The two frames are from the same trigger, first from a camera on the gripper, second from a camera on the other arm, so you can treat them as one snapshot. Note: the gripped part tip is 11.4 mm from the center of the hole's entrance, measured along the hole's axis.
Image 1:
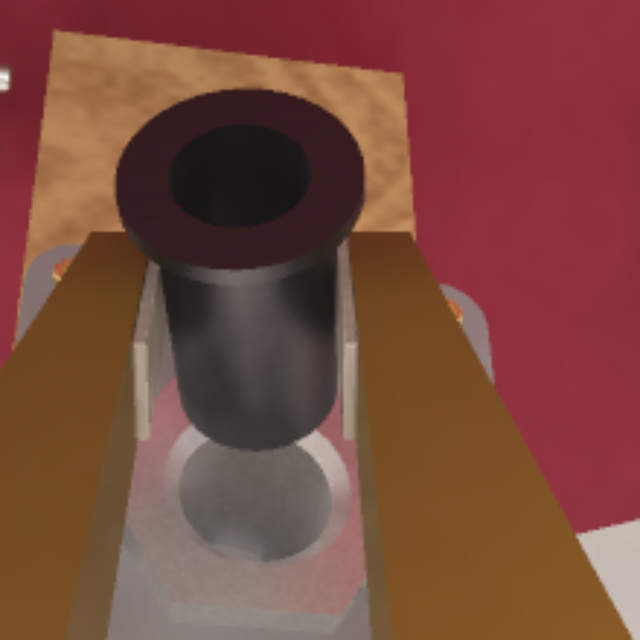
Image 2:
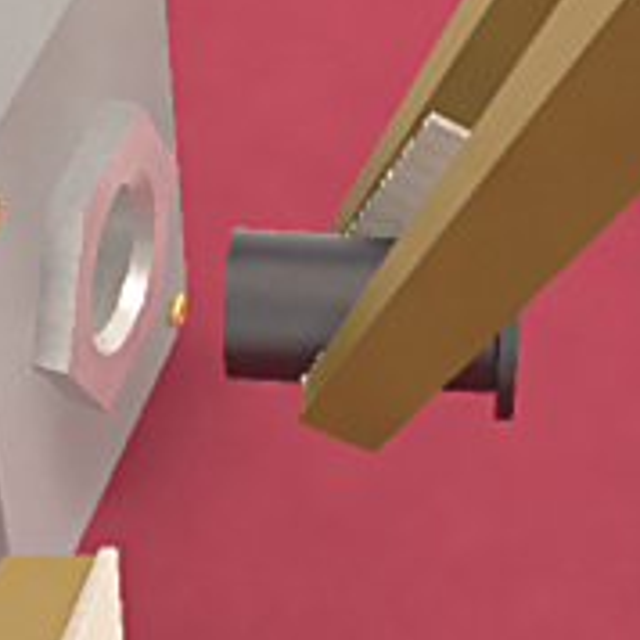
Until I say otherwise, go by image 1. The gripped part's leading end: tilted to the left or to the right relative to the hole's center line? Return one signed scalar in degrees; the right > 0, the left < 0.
12
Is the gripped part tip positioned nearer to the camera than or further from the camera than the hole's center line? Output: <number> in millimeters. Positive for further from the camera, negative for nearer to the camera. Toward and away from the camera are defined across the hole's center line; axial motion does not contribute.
4
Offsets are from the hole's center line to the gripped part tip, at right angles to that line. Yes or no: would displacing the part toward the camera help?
Yes
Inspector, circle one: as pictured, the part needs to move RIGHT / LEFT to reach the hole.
Right
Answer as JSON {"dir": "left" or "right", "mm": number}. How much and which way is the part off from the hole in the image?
{"dir": "left", "mm": 3}
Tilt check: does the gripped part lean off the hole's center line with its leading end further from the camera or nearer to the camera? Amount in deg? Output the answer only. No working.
3° further
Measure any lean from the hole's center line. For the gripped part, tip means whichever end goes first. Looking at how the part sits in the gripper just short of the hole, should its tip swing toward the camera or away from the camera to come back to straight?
Its tip should swing 3° toward the camera.
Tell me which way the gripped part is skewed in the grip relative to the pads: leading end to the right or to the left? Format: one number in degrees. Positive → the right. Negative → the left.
2
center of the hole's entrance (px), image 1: (258, 484)
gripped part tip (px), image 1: (258, 384)
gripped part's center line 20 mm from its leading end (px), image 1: (247, 260)
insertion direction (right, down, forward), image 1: [-0.17, 0.64, 0.75]
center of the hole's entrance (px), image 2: (124, 262)
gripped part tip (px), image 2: (231, 304)
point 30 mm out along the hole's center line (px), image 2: (388, 319)
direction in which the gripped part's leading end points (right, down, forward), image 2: [-1.00, -0.05, -0.02]
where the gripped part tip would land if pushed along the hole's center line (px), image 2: (133, 282)
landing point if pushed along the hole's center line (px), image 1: (241, 446)
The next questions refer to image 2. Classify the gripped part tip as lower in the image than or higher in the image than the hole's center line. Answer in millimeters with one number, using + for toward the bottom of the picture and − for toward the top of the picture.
2
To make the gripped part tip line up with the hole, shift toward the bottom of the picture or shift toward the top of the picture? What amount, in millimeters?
2 mm up
